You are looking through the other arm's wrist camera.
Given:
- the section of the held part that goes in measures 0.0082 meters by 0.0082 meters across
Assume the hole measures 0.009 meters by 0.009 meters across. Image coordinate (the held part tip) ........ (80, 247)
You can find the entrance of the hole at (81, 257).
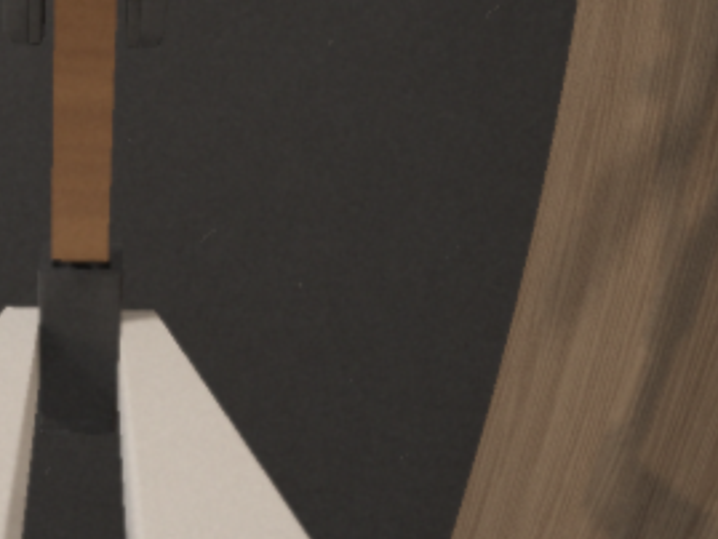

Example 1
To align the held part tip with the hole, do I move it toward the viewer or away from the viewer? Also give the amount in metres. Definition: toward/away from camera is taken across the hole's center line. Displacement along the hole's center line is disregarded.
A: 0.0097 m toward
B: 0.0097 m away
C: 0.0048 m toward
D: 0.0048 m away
D
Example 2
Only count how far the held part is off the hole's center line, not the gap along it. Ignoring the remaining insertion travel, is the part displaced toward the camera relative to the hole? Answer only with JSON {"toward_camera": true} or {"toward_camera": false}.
{"toward_camera": true}
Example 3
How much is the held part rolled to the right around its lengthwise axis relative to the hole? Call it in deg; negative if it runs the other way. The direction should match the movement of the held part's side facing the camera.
-0.7
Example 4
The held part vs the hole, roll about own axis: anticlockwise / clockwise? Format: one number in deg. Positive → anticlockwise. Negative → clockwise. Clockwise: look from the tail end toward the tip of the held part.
-0.7
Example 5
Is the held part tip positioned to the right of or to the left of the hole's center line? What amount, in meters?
Left, 0.0003 m
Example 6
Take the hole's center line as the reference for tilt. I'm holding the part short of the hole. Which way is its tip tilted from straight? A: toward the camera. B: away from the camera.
B
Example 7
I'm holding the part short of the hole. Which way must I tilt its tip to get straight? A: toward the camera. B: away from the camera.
A
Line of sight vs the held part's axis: 64.2°
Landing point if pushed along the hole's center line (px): (79, 269)
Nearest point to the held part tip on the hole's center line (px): (82, 235)
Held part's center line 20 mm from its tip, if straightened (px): (83, 120)
